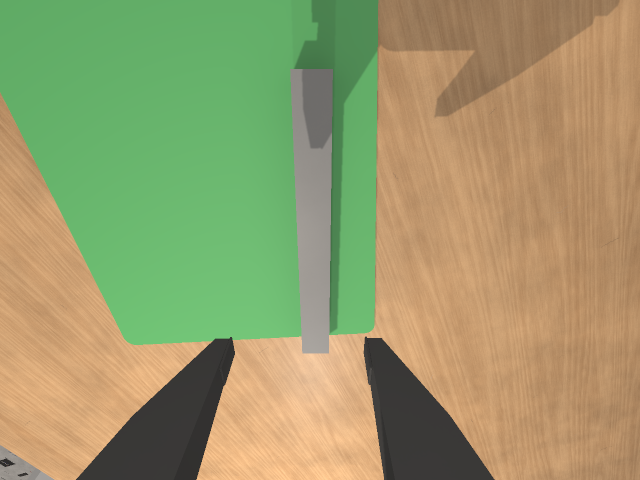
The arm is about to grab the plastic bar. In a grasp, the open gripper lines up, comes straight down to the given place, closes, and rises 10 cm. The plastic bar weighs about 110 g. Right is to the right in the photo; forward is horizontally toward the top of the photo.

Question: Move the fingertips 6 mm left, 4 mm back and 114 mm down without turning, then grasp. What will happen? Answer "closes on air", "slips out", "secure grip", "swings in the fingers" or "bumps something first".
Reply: secure grip

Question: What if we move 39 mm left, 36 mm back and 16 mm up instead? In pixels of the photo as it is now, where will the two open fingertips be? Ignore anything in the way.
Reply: (141, 437) and (268, 437)

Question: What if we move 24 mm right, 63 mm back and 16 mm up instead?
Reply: (294, 473) and (411, 473)

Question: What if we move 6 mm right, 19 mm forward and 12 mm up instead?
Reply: (236, 330) and (390, 329)

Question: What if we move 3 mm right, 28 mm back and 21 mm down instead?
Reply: (257, 352) and (361, 352)

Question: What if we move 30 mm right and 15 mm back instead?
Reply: (308, 370) and (432, 369)

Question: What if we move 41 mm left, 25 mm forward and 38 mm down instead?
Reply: (161, 246) and (272, 245)

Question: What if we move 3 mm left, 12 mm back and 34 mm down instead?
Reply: (247, 312) and (348, 312)

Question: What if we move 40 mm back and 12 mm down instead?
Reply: (249, 384) and (356, 384)
